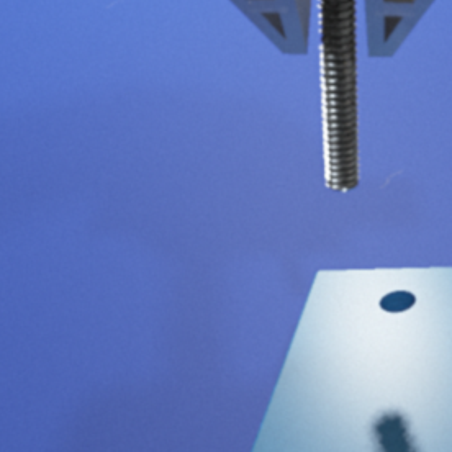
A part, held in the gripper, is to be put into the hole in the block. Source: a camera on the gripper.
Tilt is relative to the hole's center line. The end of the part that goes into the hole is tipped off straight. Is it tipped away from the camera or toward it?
away
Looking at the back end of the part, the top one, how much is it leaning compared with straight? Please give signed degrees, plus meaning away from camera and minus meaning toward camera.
-6°
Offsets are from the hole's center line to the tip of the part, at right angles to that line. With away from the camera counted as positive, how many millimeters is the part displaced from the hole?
2 mm
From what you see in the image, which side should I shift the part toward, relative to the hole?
The right
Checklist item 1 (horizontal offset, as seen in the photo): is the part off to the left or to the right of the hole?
Left
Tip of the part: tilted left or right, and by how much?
Left by 8°
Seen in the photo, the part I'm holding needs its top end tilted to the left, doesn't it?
Yes
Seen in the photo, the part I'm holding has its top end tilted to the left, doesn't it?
No
